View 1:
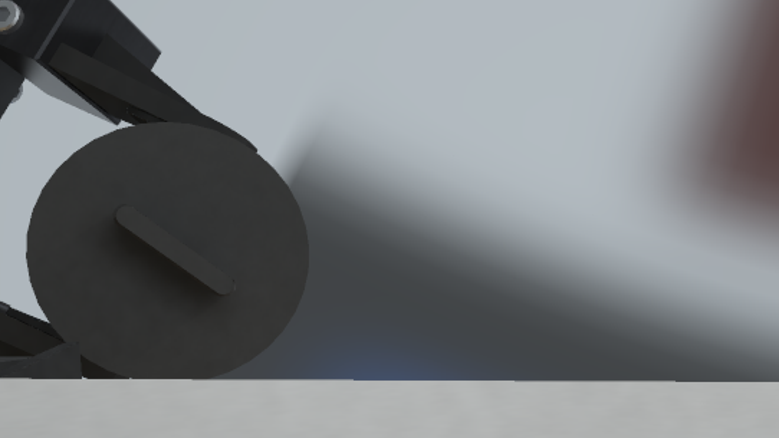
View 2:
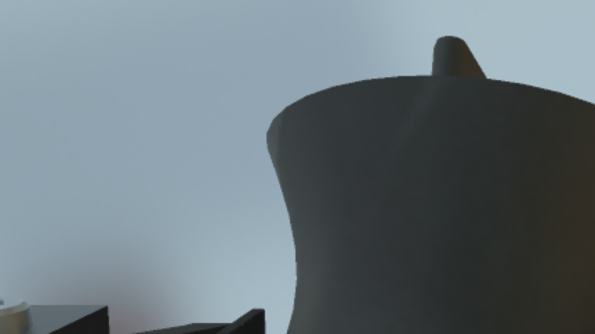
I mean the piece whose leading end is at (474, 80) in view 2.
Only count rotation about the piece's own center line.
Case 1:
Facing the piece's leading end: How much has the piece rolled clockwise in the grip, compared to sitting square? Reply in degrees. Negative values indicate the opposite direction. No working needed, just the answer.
9
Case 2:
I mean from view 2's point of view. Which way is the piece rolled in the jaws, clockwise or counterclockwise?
Counterclockwise
